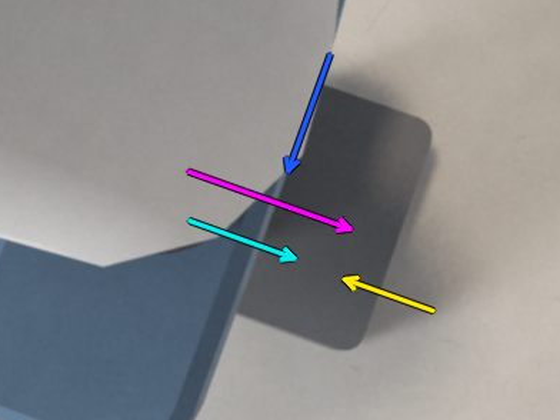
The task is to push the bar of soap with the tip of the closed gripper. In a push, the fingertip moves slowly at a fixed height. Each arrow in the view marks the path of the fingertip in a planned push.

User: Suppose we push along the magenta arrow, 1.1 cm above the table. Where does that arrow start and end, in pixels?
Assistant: From [189, 171] to [349, 228]

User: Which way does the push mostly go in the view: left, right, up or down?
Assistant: right

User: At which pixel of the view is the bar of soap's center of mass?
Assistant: [319, 217]

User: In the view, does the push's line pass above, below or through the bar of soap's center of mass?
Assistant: Through it

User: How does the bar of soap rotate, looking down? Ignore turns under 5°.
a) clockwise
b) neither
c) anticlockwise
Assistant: b
